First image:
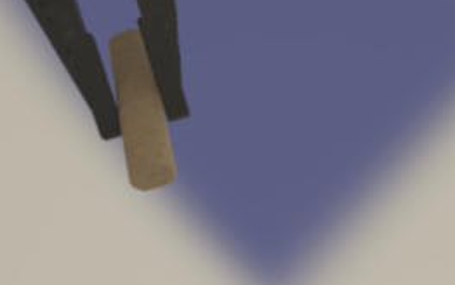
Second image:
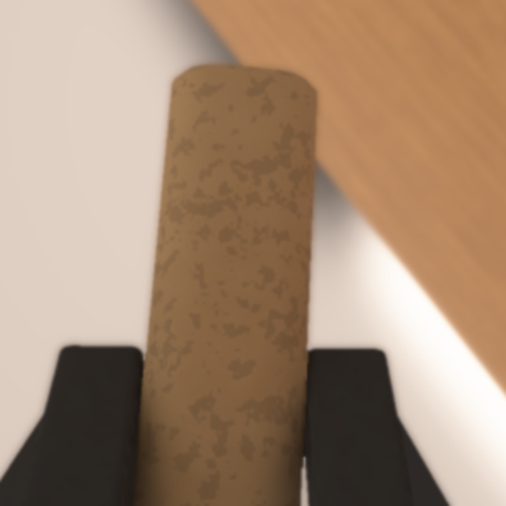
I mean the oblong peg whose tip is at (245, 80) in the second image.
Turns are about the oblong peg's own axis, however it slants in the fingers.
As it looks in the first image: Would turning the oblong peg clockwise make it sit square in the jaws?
Yes
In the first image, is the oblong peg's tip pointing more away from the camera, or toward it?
Toward
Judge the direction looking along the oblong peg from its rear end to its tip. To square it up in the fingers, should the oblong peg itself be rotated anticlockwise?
Yes
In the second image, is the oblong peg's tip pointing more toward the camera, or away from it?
Away
